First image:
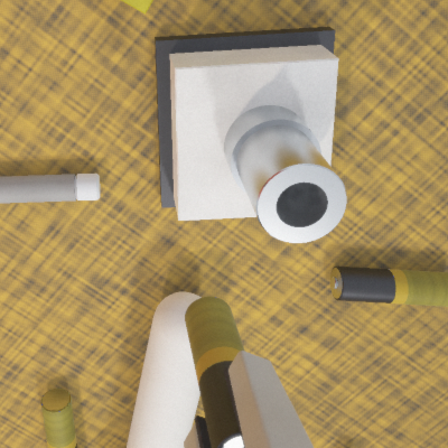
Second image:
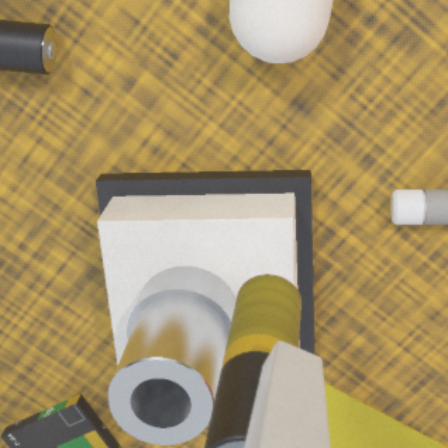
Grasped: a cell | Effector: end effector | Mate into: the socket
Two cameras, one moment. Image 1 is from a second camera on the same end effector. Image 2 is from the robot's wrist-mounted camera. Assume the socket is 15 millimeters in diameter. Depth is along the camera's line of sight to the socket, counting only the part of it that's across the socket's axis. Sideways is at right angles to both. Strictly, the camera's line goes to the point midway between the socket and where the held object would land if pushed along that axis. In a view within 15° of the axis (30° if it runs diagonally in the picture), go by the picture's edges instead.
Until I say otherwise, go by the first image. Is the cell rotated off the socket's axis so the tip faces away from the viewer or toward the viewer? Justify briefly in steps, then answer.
Tip at [208, 315]
30 mm back along its center line: [228, 390]
If it were straight, that would be at [225, 394]
The difference has a component of 3.2 px toward the viewer
At about 3.08 px/mm, that's 3.2 / 3.08 = 1.0 mm
Its rear end leans asin(1.0 / 30) = 2° that way, so its tip points away from the viewer
Answer: Away

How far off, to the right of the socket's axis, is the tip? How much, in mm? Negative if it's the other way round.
-37.1

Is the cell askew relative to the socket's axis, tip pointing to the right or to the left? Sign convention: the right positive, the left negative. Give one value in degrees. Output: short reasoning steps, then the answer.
Tip at [208, 315]
30 mm back along its center line: [228, 390]
If it were straight, that would be at [225, 394]
The difference has a component of 4.3 px to the right
At about 3.92 px/mm, that's 4.3 / 3.92 = 1.1 mm
Its rear end leans asin(1.1 / 30) = 2° that way, so its tip points to the left
Answer: -2

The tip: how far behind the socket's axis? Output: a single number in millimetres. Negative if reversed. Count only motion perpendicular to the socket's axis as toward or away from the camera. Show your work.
The first image: tip at [208, 315], socket at [301, 205]
The second image: tip at [269, 301], socket at [160, 403]
Let g be the gap along the axis, d the offset away from the first image's camera, and s the offset to the right in the first image
s ≈ -37.1 mm
In the first image it looks 16.1 mm out along the axis: 0.55 g + 0.82 d + 0.15 s = 16.1
In the second image it looks -26.6 mm out along the axis: 0.63 g - 0.62 d + 0.47 s = -26.6
Solving: g = 6.9 mm, d = 21.8 mm
Answer: 21.8
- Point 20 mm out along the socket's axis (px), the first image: [324, 243]
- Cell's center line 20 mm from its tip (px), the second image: [261, 357]
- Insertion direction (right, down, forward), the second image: [0.03, -0.38, 0.92]
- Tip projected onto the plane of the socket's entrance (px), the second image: [270, 286]
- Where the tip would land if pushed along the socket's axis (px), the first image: [205, 301]
